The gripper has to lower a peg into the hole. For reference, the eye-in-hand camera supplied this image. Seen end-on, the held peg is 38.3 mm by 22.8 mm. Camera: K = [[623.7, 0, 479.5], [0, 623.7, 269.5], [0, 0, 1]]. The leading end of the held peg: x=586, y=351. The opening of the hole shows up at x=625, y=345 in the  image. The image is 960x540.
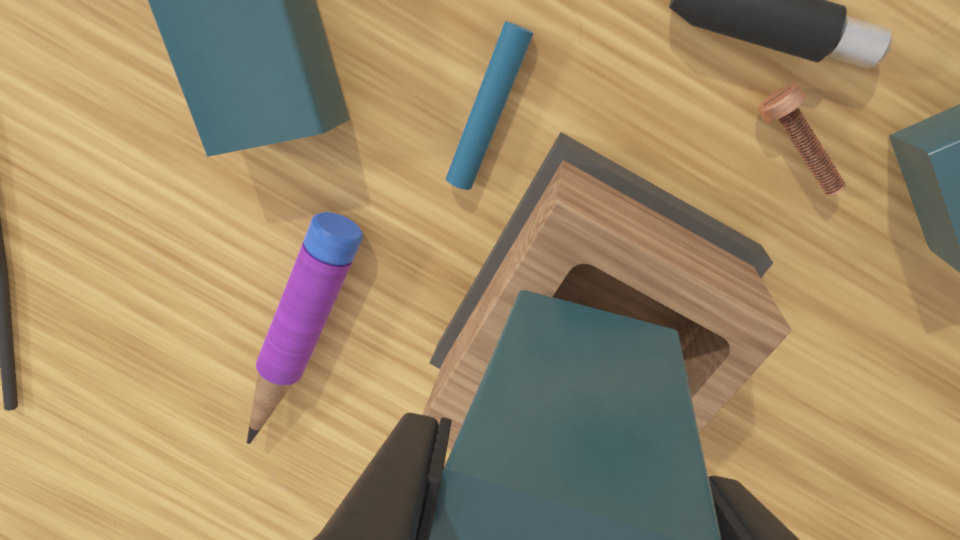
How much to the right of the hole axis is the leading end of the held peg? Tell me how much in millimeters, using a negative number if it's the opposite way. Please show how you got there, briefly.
Tip at x=586, y=351, hole at x=625, y=345
Gap along the axis ≈ 5.1 mm
Pushed straight in, it lands at x=586, y=340
Its miss has a component of 39.1 px to the left
Scale that way ≈ 4.14 px/mm
Offset = 39.1 / 4.14 = 9.4 mm
=> -9.4
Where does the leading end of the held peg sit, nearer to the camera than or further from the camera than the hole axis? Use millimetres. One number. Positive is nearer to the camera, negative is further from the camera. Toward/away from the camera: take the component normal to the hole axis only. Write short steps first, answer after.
Tip at x=586, y=351, hole at x=625, y=345
Gap along the axis ≈ 5.1 mm
Pushed straight in, it lands at x=586, y=340
Its miss has a component of 5.4 px nearer to the camera
Scale that way ≈ 3.54 px/mm
Offset = 5.4 / 3.54 = 1.5 mm
=> +1.5
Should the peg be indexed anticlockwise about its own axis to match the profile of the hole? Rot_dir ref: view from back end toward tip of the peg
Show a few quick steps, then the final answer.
Across its tip, its midline runs from x=508, y=330 to x=665, y=373
Matched to the hole, that would run from x=517, y=311 to x=655, y=392
So it's rolled about 17° anticlockwise
=> no
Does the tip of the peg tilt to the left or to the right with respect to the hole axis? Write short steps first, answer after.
Tip at x=586, y=351
50 mm back along its center line: x=570, y=484
If it were straight, that would be at x=584, y=506
The difference has a component of 11.9 px to the left
At about 6.06 px/mm, that's 11.9 / 6.06 = 2.0 mm
Its back end leans asin(2.0 / 50) = 2° that way, so its tip points to the right
=> right
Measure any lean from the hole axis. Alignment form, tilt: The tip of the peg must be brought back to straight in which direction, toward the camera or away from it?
The tip must be brought back 5° toward the camera.
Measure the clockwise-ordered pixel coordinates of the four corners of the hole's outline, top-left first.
x=578, y=257, x=737, y=345, x=668, y=425, x=520, y=345
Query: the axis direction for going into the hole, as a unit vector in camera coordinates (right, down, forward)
[0.16, -0.40, 0.90]
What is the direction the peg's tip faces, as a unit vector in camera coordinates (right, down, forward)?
[0.21, -0.32, 0.92]
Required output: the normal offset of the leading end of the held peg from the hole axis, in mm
9.6
